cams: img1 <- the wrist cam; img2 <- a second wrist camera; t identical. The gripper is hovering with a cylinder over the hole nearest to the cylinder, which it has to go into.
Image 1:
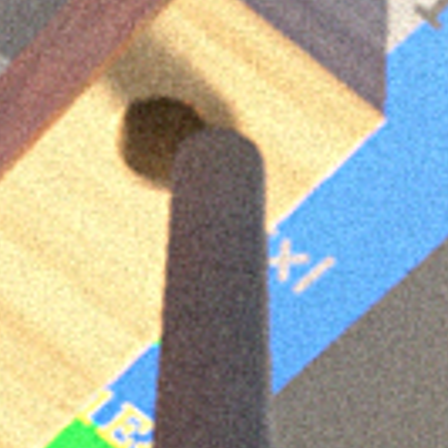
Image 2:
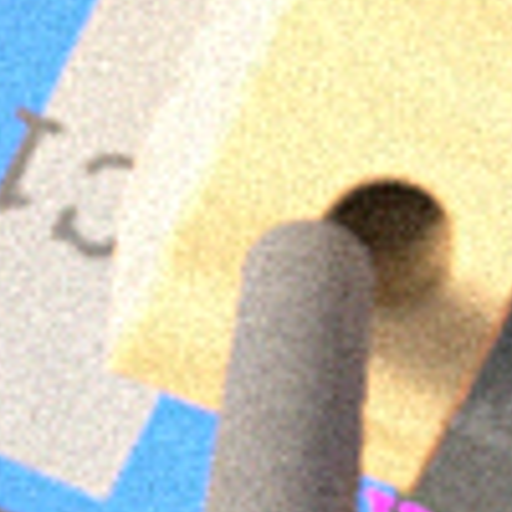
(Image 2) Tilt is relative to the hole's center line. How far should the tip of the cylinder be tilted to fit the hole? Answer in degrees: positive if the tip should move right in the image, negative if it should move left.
-5°
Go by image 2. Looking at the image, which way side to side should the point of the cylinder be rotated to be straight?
Left
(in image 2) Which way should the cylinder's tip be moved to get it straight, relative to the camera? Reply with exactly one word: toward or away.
away
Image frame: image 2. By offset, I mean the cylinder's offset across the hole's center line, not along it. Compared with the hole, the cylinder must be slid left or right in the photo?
Right
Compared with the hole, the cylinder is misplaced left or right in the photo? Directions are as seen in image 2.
Left
